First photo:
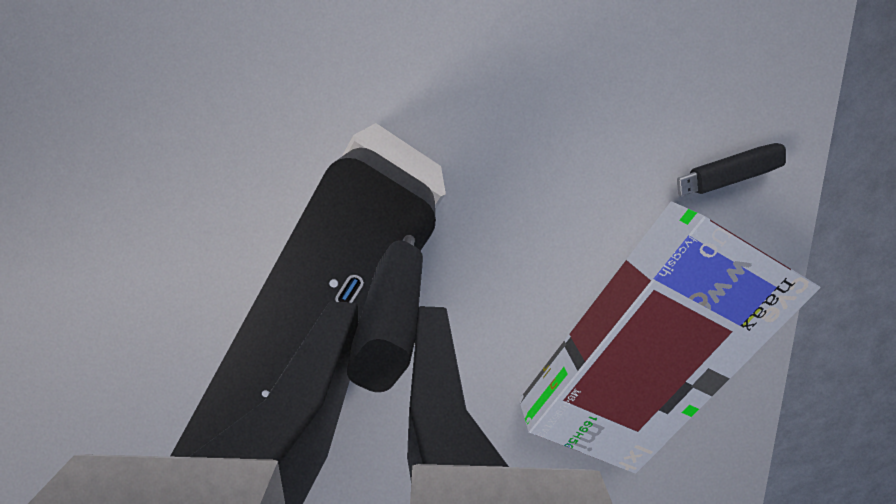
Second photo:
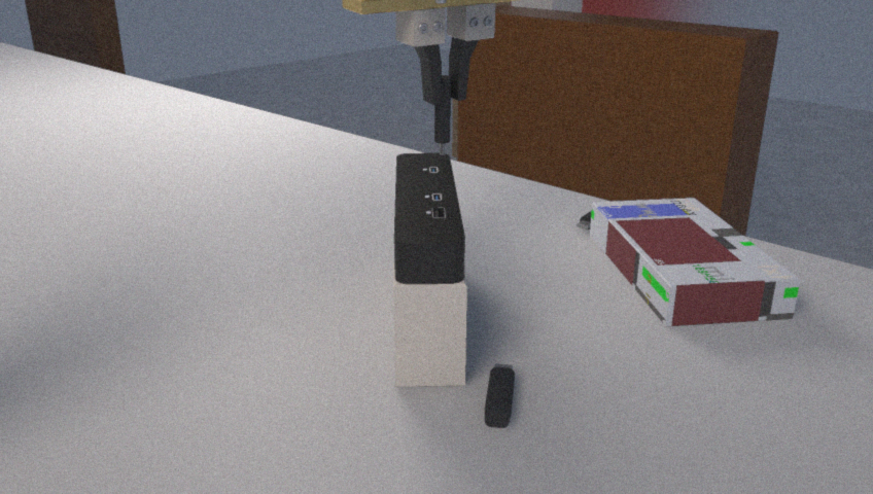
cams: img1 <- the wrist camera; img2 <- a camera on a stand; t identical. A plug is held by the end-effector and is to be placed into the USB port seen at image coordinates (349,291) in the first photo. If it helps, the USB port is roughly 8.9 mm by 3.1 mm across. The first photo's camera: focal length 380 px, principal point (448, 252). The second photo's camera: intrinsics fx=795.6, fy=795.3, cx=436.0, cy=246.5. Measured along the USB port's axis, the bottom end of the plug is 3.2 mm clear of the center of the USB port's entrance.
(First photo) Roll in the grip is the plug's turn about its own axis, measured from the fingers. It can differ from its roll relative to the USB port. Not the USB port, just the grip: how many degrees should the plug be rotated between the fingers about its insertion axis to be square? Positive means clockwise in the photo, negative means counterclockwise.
-30°
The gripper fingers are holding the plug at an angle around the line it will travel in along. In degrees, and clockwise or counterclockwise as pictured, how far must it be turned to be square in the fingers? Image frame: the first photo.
30 degrees, counterclockwise
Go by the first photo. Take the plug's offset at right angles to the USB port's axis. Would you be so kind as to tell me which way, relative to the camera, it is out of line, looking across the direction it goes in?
Toward the camera
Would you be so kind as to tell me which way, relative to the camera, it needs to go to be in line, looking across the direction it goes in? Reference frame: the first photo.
Away from the camera
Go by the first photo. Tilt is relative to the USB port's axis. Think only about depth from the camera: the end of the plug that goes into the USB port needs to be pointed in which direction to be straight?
Away from the camera
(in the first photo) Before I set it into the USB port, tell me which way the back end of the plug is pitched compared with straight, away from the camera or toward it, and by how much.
Away from the camera by 3°
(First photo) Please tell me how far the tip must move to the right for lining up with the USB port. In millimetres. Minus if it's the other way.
-9.4
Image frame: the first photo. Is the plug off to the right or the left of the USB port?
It's off to the right.
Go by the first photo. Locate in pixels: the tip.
(402, 248)
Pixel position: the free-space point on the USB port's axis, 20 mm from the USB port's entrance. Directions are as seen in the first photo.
(330, 337)
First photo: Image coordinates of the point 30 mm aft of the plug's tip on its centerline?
(387, 325)
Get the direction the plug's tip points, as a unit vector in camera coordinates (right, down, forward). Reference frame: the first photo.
[-0.02, -0.43, 0.90]
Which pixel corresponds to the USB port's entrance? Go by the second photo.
(433, 169)
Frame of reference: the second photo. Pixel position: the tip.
(441, 153)
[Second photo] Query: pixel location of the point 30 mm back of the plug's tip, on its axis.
(442, 96)
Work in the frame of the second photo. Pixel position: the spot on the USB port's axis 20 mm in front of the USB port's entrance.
(433, 130)
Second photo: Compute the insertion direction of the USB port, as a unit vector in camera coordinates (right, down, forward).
[0.00, 0.92, 0.38]
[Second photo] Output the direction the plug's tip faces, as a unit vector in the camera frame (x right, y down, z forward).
[-0.01, 0.90, 0.44]
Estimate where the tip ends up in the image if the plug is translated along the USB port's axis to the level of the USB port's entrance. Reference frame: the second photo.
(441, 159)
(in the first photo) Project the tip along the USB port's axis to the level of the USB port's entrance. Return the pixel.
(403, 243)
